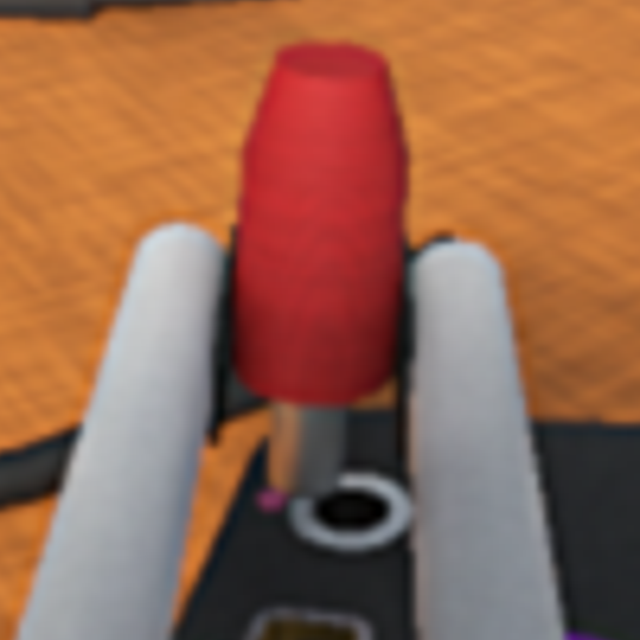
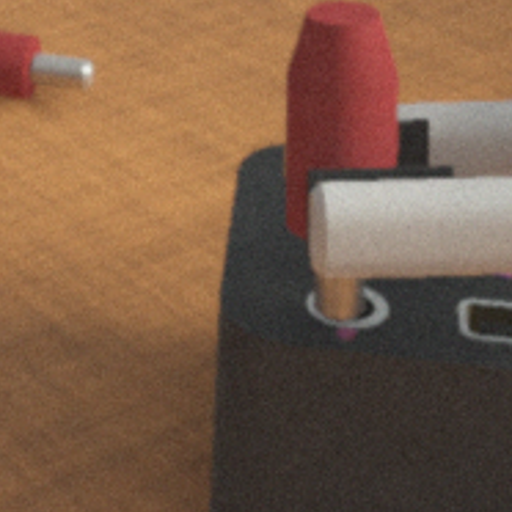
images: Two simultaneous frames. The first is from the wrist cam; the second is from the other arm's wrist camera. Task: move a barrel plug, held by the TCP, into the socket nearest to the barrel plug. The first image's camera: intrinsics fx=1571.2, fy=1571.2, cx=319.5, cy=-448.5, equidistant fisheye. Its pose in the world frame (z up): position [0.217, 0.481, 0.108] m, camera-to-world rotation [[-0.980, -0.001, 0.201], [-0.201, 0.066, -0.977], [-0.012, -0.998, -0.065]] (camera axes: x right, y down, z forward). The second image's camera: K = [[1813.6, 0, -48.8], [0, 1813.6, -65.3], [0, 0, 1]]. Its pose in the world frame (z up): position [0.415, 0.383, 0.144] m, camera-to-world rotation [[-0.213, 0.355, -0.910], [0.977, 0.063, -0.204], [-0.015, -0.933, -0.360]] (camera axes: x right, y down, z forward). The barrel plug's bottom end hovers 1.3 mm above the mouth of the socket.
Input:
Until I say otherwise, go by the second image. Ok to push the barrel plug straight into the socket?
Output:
Not yet. Tilt the barrel plug's top 3° to the right and 3° toward the viewer, pivoting on its leading end. Move the barrel plug 0.9 mm to the right and 3.7 mm away from the viewer. Then slide it straight in.
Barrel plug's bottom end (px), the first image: (304, 484)
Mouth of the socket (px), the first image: (350, 510)
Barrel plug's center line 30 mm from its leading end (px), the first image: (327, 129)
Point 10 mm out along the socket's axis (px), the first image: (350, 405)
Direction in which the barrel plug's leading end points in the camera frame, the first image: [-0.05, 1.00, 0.03]
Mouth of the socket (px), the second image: (347, 305)
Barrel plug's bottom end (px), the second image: (339, 312)
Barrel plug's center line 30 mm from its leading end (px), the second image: (342, 58)
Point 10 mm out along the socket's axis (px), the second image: (353, 227)
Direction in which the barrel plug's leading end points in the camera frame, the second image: [0.05, 0.95, 0.30]
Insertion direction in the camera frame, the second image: [0.02, 0.93, 0.36]
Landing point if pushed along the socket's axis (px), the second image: (338, 322)
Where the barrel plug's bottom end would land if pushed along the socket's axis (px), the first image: (305, 497)

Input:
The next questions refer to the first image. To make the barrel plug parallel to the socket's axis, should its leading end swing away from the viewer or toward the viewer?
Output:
Away

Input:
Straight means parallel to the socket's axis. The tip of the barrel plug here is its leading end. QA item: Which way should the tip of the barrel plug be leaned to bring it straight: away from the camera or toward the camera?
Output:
The tip should be leaned 2° away from the camera.
